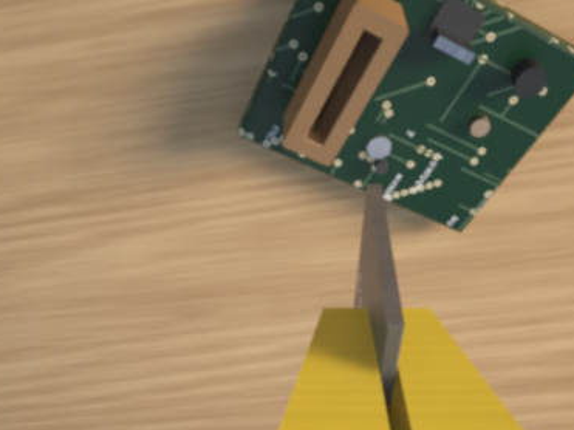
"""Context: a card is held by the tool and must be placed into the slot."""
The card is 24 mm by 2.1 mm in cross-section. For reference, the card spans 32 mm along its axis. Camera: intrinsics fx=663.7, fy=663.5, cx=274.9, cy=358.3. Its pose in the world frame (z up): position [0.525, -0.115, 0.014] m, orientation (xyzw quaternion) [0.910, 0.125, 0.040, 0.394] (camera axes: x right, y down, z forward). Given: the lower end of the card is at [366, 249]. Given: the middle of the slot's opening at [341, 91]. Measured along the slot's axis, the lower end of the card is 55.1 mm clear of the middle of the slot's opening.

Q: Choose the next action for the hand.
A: Roll the card 25° clockwise, as seen from its tail end. Shift the card 1.5 mm left and 0.9 mm to the near side. Then slide it straight in.
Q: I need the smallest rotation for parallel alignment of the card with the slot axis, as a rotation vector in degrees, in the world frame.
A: [2, 1, 0]
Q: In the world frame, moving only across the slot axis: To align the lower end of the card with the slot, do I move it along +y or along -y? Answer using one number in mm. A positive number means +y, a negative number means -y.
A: 0.2
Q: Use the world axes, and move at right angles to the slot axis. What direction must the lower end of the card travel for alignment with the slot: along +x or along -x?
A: -x
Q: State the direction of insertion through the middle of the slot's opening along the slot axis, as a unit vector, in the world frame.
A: [0.00, 0.00, -1.00]
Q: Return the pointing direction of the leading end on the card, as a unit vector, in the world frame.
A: [0.01, -0.03, -1.00]
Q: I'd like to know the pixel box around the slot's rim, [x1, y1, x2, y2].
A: [305, 30, 382, 146]
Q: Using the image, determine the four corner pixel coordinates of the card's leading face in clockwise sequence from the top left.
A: [366, 182], [381, 183], [365, 306], [353, 306]
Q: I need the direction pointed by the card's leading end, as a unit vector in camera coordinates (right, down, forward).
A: [0.03, -0.70, 0.71]
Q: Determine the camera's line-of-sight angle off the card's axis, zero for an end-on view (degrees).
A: 36°
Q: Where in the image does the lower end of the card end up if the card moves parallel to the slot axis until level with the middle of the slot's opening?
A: [349, 95]
